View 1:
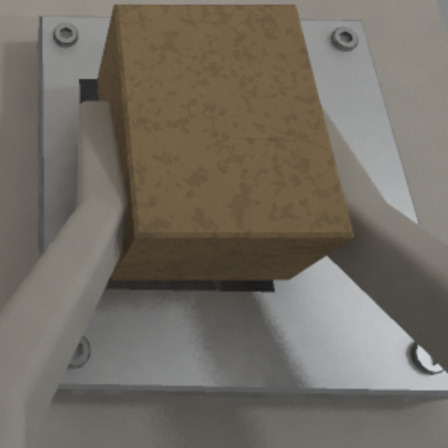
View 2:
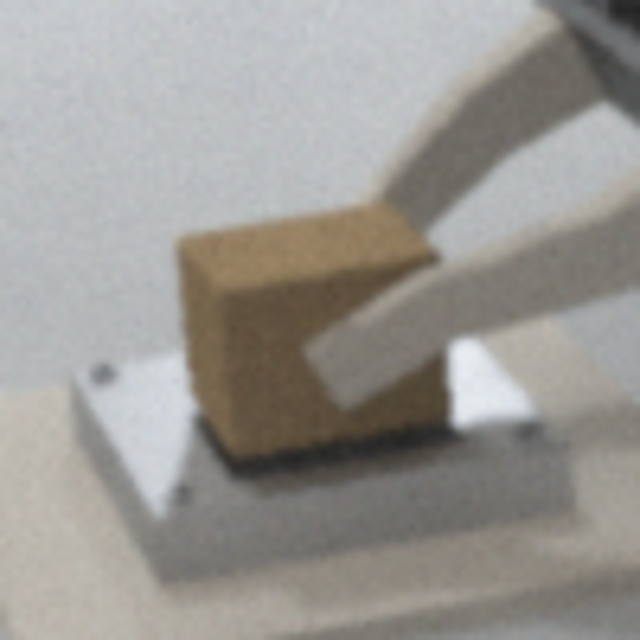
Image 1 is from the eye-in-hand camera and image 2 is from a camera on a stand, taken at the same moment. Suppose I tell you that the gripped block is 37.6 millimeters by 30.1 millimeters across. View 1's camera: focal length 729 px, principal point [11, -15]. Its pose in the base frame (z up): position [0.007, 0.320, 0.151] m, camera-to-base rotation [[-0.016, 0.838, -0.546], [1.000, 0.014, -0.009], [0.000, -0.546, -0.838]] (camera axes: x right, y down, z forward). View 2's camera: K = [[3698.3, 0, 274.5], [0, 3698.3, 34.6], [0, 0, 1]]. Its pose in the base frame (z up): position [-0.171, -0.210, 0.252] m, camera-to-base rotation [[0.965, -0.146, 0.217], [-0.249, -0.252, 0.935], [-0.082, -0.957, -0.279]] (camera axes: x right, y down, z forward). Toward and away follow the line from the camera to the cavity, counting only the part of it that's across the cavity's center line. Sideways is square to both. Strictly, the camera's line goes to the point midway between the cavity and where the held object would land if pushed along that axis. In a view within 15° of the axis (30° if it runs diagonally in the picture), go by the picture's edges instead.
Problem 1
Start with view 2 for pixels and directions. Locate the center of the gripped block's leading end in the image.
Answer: [320, 409]
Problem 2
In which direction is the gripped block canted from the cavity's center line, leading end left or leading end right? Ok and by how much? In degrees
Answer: 0°
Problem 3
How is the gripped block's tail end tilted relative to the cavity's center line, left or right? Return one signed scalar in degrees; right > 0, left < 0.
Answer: 0
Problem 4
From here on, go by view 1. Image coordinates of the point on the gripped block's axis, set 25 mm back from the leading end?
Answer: [217, 119]
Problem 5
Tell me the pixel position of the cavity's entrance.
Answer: [169, 177]
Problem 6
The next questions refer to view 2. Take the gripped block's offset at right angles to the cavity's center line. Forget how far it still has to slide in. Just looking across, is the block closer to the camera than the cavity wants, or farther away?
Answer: farther away
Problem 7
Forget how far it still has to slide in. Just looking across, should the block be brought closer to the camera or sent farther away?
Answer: closer
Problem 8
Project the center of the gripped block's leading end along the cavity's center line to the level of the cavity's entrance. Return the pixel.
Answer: [321, 422]
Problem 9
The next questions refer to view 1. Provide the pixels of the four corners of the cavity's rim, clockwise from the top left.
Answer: [79, 79], [239, 81], [275, 292], [87, 288]
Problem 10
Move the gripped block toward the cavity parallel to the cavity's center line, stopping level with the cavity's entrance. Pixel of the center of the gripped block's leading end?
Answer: [182, 176]
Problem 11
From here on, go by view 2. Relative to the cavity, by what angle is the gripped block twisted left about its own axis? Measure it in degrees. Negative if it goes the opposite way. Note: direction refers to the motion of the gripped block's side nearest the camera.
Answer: -1
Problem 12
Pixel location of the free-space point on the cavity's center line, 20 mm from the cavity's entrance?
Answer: [316, 315]
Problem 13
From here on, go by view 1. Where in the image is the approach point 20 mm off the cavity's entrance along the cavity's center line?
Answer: [191, 137]
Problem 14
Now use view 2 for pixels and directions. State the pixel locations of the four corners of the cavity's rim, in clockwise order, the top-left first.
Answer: [187, 413], [412, 374], [468, 441], [233, 483]
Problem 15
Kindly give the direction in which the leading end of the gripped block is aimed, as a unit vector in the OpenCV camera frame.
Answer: [0.08, 0.96, 0.28]
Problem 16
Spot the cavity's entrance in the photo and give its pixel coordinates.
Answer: [325, 427]
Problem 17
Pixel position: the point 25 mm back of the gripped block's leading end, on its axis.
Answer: [308, 268]
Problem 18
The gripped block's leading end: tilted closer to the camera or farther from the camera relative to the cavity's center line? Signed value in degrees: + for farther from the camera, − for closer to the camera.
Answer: 0
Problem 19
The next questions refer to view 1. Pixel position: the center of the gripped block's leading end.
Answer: [185, 172]
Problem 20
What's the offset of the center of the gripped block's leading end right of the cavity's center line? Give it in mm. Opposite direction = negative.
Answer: 2.1
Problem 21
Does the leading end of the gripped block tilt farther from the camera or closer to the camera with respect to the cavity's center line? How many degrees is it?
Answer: 0°
